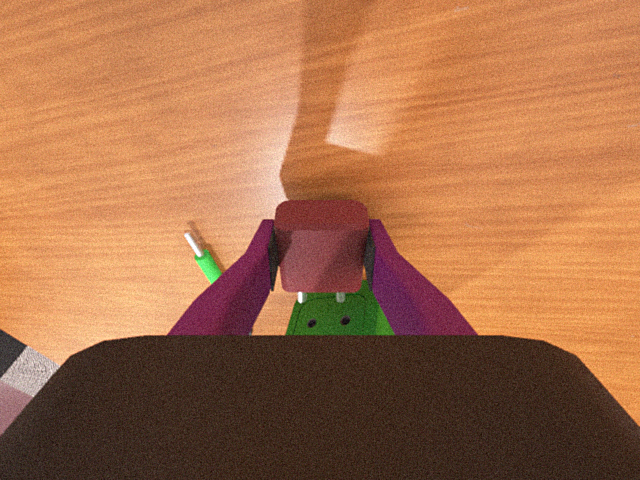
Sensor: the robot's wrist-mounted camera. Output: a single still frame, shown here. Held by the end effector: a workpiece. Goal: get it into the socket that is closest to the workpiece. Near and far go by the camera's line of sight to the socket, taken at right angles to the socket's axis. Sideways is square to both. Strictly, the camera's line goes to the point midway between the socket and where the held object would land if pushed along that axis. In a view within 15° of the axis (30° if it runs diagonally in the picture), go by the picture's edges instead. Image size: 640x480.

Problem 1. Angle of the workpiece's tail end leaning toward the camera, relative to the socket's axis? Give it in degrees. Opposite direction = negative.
16

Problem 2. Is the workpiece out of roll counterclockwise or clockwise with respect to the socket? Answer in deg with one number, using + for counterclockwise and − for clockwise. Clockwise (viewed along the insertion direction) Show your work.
Across its leading end, its midline runs from (297, 299) to (344, 299)
Matched to the socket, that would run from (298, 295) to (344, 303)
So it's rolled about 12° counterclockwise
Answer: 12

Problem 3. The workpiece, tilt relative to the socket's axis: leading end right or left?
left

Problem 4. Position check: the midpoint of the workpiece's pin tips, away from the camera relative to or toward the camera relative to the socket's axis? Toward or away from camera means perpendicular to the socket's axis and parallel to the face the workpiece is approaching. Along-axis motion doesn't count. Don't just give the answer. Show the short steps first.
Leading end at (321, 299), socket at (328, 321)
Gap along the axis ≈ 10.5 mm
Pushed straight in, it lands at (330, 311)
Its miss has a component of 6.9 px away from the camera
Scale that way ≈ 1.47 px/mm
Offset = 6.9 / 1.47 = 4.7 mm
Answer: away
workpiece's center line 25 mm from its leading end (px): (321, 265)
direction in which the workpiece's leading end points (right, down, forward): [0.00, 0.72, 0.69]
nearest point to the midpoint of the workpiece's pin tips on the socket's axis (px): (318, 310)
